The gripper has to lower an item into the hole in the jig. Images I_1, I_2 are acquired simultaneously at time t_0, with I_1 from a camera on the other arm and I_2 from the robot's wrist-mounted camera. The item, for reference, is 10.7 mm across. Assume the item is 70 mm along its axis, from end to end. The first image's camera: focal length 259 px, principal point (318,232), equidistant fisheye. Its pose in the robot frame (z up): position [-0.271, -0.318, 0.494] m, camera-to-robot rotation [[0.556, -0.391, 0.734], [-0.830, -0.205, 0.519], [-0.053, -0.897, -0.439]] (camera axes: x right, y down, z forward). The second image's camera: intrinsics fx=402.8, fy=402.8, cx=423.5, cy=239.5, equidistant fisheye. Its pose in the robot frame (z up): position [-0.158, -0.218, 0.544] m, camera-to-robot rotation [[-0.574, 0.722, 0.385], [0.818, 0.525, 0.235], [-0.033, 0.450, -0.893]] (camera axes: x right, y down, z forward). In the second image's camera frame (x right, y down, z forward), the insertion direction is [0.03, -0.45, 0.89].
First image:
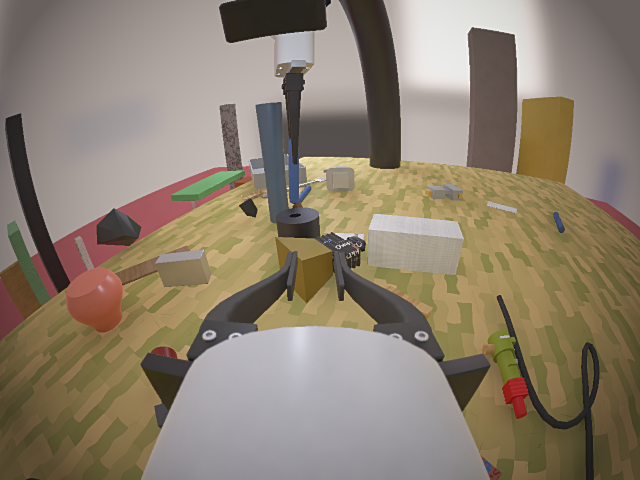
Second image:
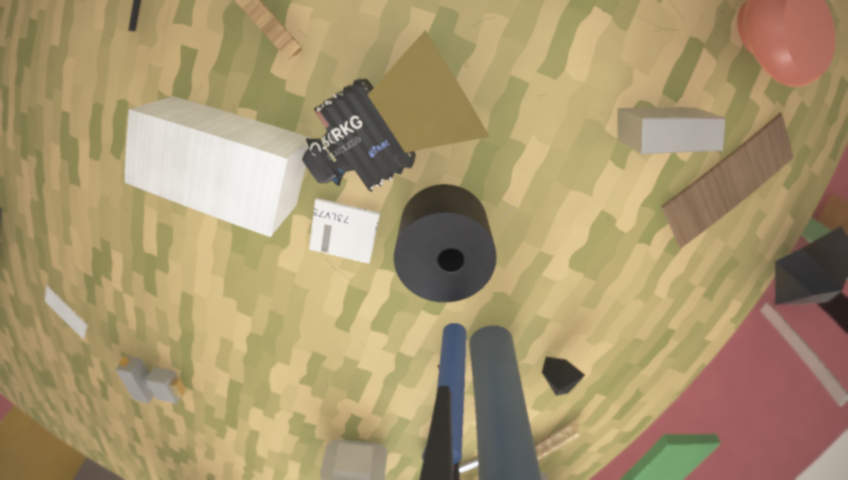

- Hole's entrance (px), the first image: (294,215)
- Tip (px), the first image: (294,202)
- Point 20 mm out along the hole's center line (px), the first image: (293,195)
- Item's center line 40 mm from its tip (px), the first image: (293,166)
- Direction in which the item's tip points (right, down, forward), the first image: [-0.02, 0.90, 0.44]
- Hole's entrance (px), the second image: (451,261)
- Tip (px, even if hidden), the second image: (454,329)
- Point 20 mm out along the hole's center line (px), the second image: (452,288)
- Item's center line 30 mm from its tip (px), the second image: (451,376)
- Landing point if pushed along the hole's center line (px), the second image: (454,328)
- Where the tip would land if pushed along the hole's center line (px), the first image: (294,203)

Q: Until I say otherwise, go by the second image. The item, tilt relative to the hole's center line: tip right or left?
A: Right

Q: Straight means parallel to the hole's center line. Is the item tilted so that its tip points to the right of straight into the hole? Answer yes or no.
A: yes

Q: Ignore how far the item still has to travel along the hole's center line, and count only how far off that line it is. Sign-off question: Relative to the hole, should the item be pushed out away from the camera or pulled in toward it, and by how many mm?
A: In toward the camera, 35.4 mm

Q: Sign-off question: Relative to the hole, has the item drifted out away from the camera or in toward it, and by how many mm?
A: Out away from the camera, 35.4 mm
